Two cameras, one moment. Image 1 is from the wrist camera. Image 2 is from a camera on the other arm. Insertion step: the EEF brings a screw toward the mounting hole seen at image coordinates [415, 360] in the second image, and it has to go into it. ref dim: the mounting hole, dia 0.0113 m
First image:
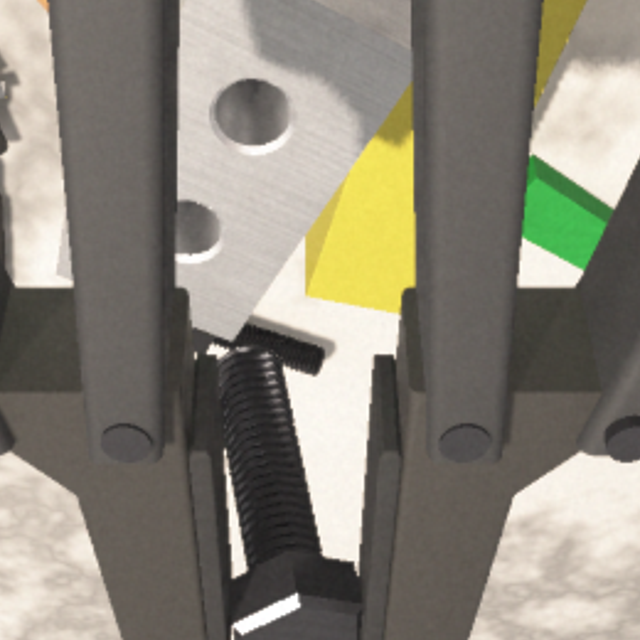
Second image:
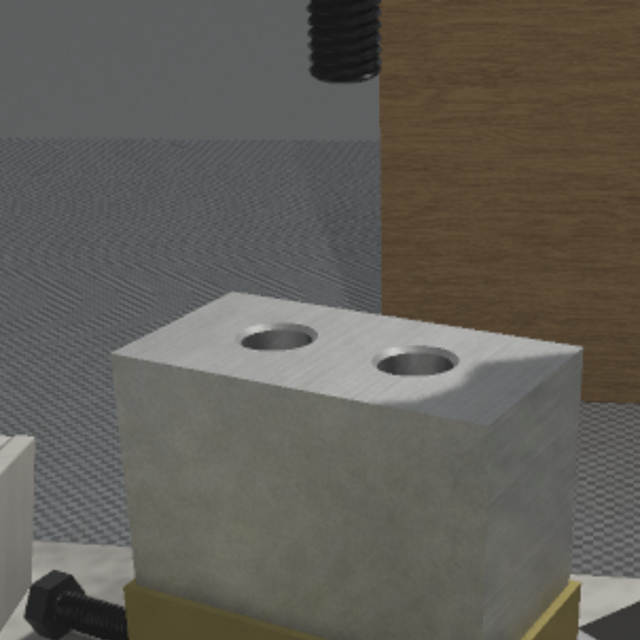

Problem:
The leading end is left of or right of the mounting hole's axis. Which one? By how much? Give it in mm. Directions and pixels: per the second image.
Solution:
left, 9.4 mm
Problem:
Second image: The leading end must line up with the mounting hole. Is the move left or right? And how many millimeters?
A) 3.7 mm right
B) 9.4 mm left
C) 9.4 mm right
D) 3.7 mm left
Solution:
C
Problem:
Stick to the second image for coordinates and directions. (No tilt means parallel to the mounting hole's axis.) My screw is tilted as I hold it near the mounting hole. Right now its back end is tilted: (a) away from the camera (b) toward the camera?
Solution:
b
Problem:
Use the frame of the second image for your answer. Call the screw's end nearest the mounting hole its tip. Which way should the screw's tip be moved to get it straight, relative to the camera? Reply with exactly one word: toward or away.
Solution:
toward
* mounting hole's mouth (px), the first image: (252, 117)
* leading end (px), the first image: (247, 369)
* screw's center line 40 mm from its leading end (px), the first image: (295, 613)
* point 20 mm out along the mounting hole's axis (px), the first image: (250, 209)
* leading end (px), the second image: (345, 72)
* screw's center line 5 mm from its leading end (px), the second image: (344, 34)
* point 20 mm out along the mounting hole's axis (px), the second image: (415, 226)
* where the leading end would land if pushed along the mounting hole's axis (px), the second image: (351, 360)
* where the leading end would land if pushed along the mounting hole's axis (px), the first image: (252, 170)
